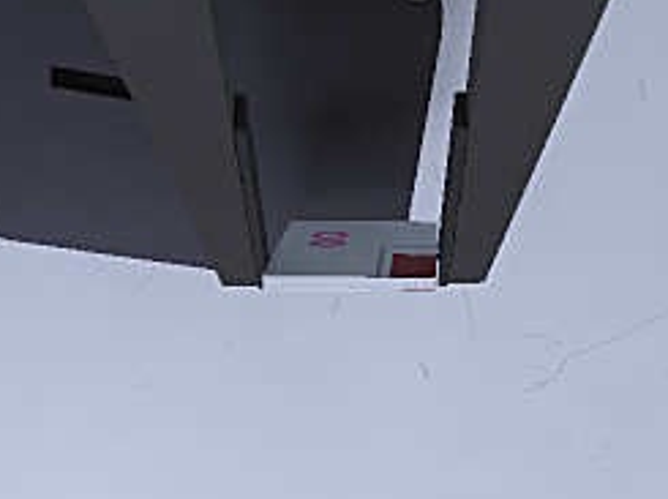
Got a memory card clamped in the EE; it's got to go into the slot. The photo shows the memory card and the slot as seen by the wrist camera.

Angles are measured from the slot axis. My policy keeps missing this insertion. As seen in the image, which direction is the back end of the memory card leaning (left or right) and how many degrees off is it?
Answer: Left, 10 degrees
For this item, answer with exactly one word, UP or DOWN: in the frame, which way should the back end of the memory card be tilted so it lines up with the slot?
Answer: UP
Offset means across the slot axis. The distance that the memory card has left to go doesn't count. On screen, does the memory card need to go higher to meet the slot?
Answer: Yes
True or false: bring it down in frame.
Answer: False
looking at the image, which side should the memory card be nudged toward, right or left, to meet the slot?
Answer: left
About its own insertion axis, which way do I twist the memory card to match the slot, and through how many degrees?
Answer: Clockwise, through 10 degrees.
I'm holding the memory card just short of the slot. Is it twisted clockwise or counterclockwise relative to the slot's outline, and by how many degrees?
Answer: Counterclockwise, 10 degrees.
